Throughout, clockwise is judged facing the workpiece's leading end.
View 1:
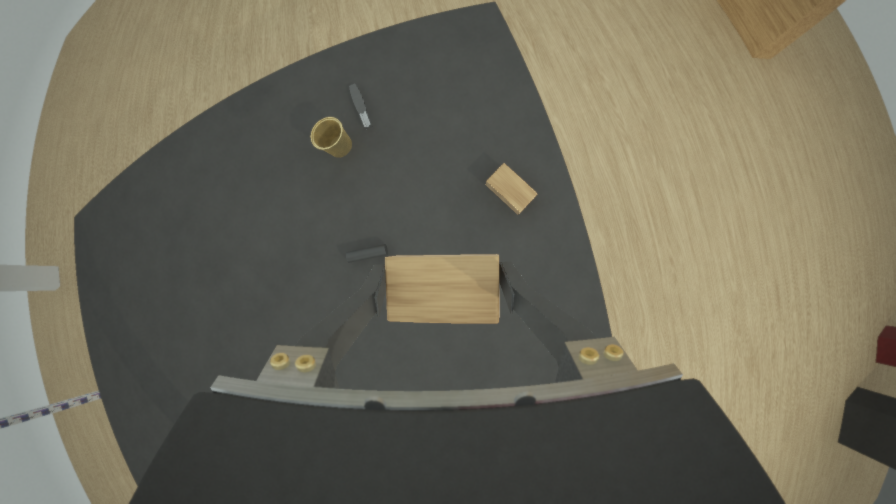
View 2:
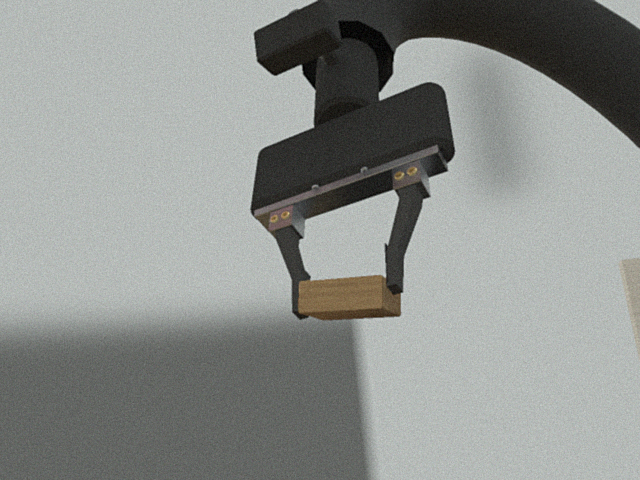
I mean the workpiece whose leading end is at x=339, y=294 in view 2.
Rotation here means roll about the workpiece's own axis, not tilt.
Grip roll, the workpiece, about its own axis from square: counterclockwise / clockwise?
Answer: clockwise
